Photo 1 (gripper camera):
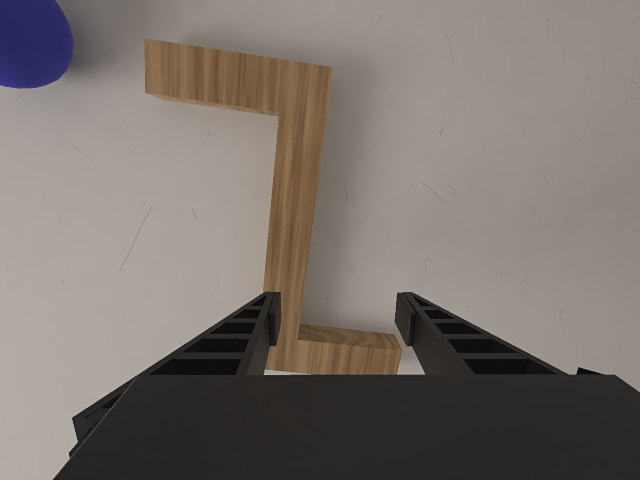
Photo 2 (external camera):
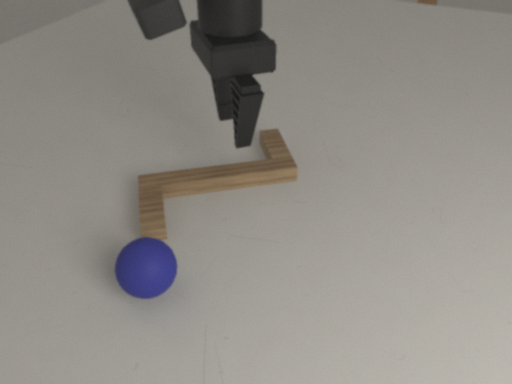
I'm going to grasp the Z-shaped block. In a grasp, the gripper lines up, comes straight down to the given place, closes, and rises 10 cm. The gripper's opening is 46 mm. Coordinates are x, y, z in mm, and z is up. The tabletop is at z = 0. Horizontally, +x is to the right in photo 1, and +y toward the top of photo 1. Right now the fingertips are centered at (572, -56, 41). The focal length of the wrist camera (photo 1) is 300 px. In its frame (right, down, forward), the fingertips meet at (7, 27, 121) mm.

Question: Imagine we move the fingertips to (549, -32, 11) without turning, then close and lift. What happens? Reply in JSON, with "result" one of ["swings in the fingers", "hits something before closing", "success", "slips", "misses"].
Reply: {"result": "success"}

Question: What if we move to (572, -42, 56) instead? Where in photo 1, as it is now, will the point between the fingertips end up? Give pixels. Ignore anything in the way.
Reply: (342, 291)

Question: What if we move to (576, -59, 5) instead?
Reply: (340, 278)
